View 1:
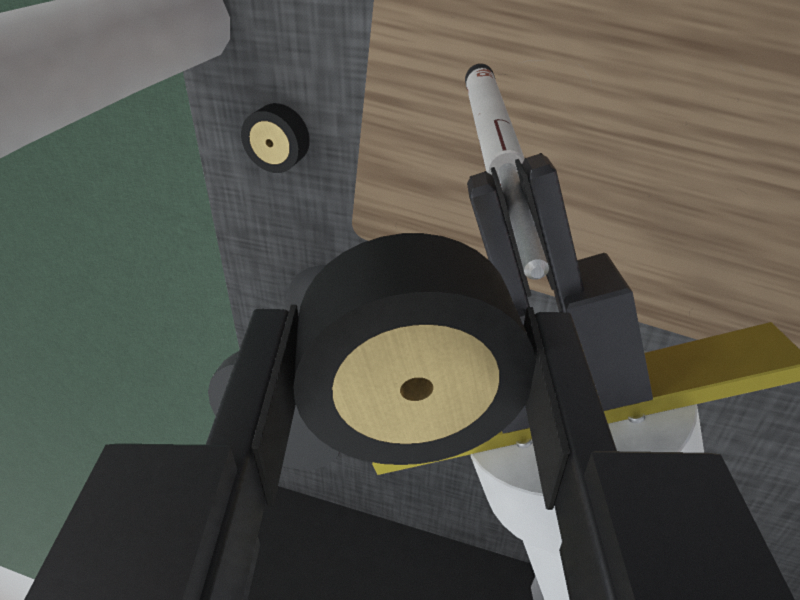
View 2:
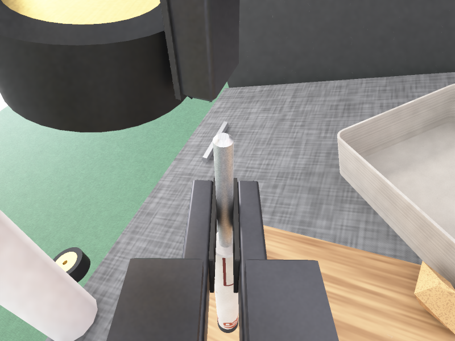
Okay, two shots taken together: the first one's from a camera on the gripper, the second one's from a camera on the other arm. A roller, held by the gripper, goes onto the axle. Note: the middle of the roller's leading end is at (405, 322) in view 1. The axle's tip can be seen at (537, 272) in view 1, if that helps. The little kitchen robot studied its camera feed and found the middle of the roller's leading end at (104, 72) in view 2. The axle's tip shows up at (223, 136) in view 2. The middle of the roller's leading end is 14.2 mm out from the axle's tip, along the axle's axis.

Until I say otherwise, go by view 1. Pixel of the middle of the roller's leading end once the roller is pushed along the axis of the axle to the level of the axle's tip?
(406, 282)
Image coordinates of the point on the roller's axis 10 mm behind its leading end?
(411, 355)
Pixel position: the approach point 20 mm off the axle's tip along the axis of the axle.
(555, 331)
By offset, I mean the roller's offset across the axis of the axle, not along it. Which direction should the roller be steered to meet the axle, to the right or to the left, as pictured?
It should be steered to the right.
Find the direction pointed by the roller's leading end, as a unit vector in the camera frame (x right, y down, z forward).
[-0.10, -0.60, 0.79]
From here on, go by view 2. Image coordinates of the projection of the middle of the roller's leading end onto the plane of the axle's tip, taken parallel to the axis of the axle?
(119, 119)
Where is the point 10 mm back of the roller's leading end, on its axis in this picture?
(95, 31)
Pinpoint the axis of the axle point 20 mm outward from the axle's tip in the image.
(221, 64)
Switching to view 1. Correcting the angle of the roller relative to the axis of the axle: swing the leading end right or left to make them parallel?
Right
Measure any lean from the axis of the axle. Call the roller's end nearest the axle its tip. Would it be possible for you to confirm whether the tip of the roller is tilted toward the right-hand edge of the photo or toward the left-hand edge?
It is tilted toward the left-hand edge.
